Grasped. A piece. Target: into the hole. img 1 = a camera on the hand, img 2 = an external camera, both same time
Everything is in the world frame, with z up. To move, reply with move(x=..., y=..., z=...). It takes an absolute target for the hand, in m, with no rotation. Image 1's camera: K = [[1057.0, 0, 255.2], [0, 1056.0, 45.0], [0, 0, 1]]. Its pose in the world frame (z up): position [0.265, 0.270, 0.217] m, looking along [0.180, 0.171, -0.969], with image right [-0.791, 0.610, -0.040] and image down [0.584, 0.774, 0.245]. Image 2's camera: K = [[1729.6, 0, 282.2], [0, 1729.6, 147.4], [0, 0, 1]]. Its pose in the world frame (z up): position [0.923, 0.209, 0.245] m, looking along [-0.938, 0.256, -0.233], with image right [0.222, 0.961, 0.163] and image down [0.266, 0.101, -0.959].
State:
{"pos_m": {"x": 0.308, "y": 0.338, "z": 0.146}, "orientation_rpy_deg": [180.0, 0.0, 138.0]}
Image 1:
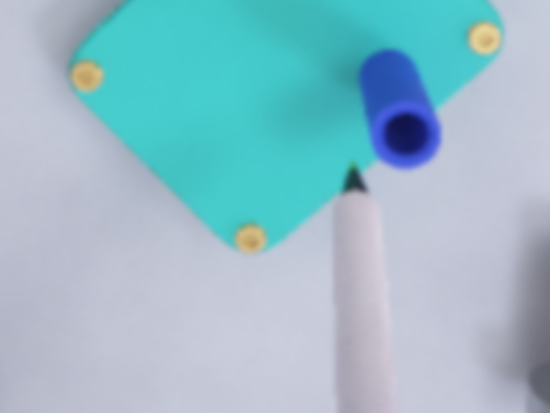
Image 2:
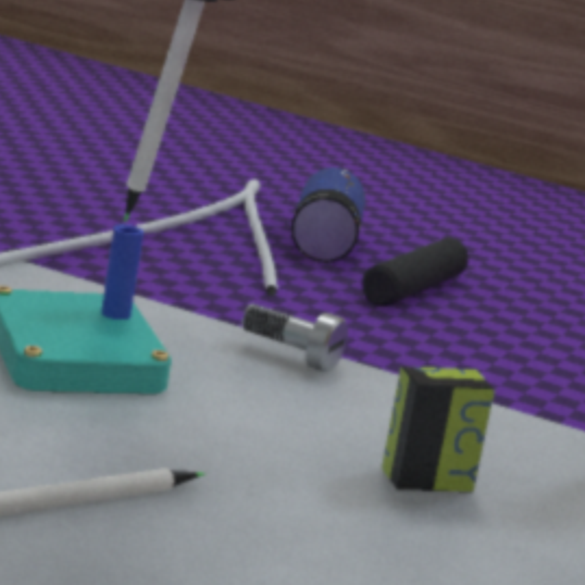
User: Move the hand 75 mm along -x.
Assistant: move(x=0.233, y=0.338, z=0.146)
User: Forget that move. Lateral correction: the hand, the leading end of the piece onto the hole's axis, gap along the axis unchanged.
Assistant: move(x=0.299, y=0.342, z=0.146)
